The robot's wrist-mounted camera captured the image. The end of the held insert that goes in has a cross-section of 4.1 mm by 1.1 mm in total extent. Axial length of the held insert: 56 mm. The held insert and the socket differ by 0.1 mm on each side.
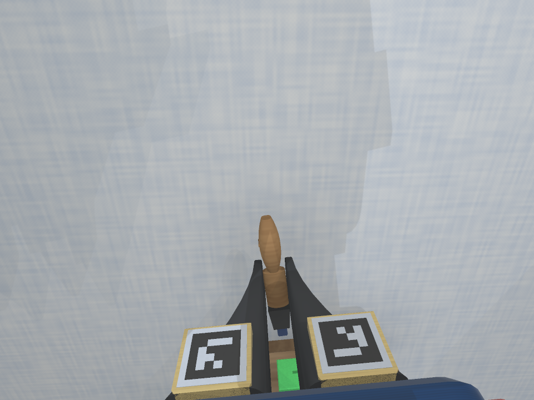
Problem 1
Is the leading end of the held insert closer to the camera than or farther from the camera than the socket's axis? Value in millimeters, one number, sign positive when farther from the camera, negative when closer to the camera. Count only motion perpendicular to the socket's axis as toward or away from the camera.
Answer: 6
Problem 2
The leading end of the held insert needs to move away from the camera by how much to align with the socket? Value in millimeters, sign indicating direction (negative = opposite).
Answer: -6
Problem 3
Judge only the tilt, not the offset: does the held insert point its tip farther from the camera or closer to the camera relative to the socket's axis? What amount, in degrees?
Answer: 3° closer
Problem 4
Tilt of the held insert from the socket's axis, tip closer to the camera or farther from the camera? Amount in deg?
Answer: 3° closer
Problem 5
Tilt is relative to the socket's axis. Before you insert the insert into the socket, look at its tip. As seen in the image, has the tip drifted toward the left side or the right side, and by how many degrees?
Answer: The right side, 2 degrees
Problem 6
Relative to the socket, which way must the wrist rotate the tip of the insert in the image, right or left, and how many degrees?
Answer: Left, 2 degrees
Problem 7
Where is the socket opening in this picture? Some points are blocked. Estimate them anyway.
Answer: [297, 371]
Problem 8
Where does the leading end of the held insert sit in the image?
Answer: [282, 335]
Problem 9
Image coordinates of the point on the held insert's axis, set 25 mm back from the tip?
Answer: [276, 287]
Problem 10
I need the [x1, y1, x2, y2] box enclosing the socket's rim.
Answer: [292, 370, 302, 373]
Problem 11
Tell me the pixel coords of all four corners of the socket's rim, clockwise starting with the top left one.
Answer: [292, 371], [302, 370], [302, 372], [292, 373]
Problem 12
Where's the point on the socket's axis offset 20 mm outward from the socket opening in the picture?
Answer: [295, 339]
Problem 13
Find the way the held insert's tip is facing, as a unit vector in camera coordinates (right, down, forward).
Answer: [0.13, 0.90, 0.41]
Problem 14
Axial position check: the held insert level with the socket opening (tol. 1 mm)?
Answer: No
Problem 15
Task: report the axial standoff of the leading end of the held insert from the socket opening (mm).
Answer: 16
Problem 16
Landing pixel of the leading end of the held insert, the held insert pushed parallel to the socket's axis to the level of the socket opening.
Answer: [285, 360]
